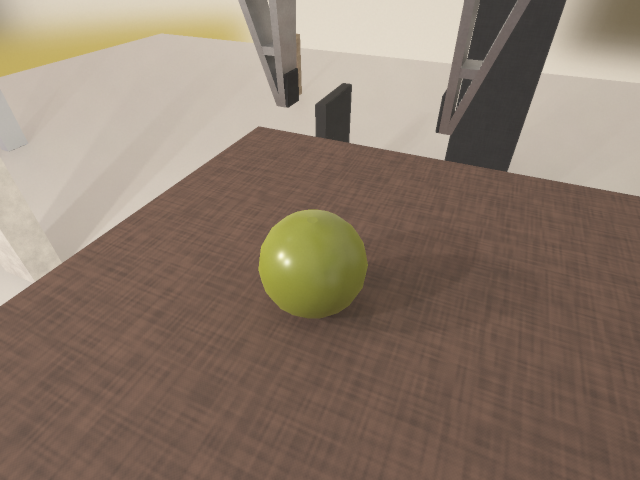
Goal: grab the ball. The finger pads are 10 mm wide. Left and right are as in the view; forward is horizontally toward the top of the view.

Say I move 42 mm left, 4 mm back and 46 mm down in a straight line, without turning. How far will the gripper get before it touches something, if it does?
All the way
